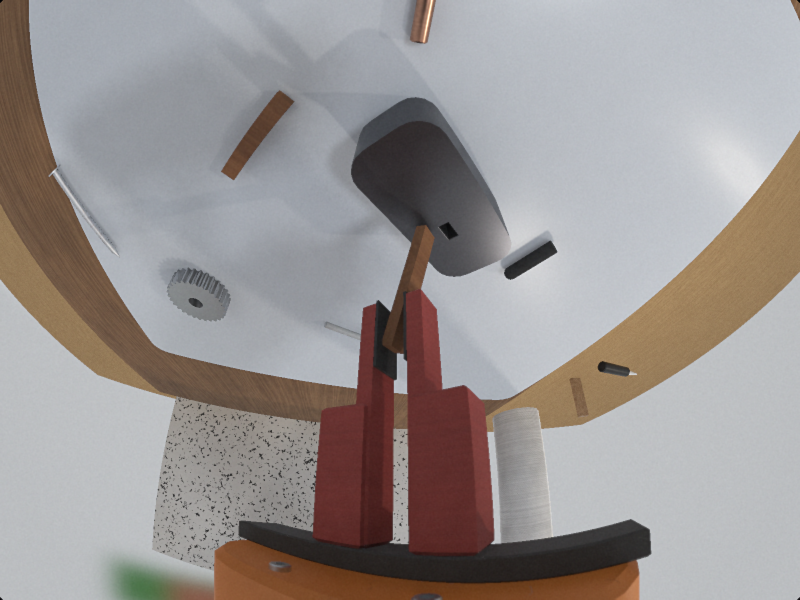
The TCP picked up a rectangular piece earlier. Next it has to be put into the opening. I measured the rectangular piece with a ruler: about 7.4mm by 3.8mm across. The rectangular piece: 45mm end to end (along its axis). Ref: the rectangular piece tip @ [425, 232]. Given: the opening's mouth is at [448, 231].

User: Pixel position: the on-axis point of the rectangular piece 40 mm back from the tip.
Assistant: [396, 335]
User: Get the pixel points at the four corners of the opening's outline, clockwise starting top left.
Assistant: [438, 227], [448, 222], [458, 235], [448, 240]
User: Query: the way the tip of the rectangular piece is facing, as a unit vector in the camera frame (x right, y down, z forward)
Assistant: [0.26, -0.89, 0.38]
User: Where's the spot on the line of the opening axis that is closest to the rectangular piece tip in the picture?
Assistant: [449, 235]
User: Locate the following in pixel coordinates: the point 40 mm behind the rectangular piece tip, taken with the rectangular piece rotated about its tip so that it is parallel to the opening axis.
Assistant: [433, 326]
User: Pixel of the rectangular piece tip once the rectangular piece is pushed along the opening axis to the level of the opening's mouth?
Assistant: [425, 228]
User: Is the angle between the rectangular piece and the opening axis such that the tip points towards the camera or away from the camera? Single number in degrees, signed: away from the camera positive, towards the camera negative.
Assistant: -10
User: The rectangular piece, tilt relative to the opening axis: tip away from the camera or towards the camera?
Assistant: Towards
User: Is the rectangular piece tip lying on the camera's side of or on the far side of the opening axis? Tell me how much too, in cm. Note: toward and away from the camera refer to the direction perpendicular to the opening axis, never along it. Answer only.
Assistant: Camera's side, 0.28 cm
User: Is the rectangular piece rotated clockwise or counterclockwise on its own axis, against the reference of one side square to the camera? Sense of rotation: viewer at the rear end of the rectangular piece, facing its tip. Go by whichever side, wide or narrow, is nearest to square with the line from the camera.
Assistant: Counterclockwise
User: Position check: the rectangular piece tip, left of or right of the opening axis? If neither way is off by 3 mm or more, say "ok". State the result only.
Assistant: Left
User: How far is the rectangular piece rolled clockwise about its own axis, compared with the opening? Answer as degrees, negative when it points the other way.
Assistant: +7
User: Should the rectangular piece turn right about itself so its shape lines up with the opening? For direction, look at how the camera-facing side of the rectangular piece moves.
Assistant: No
